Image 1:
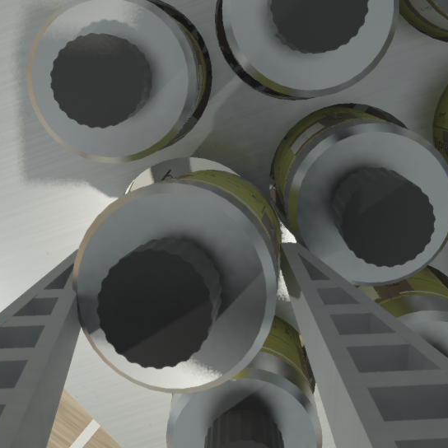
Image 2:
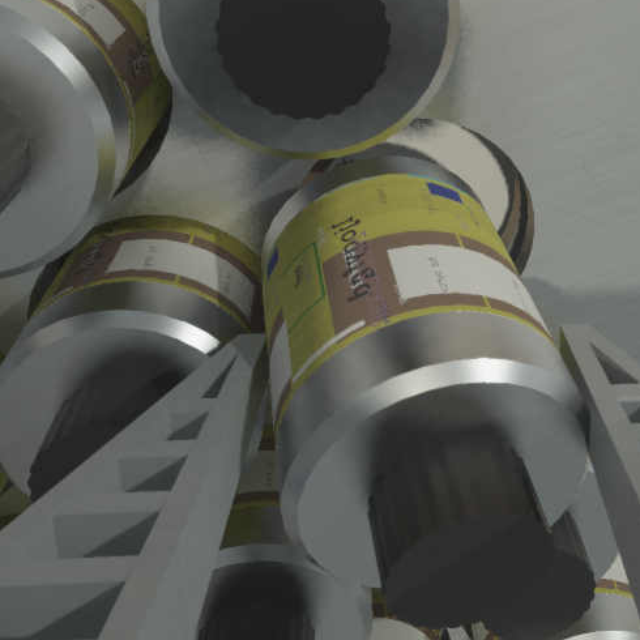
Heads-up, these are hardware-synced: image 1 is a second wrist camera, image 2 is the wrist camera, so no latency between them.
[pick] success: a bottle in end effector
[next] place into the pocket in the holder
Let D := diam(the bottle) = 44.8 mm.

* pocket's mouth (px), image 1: (189, 232)
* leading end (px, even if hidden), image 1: (211, 239)
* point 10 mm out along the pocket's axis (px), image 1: (186, 242)
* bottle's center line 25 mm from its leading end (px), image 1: (197, 256)
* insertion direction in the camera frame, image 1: [0.03, -0.13, 0.99]
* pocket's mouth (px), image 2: (413, 235)
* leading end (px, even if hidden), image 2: (377, 250)
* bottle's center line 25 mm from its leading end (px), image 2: (402, 337)
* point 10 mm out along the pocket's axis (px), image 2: (418, 259)
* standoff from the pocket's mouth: 6.1 mm
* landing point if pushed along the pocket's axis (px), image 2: (376, 236)
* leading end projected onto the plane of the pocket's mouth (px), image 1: (212, 233)
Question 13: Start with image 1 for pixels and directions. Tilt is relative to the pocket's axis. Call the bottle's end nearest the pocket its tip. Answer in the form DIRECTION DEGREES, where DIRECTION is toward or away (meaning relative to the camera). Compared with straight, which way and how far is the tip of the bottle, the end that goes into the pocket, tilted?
away 7
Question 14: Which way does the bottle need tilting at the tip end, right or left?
Left
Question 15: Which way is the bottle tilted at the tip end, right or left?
Right
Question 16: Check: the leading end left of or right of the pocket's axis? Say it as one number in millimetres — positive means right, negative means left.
+7.5
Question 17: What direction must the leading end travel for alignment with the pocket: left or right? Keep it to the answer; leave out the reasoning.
left
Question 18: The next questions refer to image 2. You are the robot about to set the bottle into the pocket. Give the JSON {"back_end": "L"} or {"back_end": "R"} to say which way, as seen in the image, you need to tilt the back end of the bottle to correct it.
{"back_end": "L"}
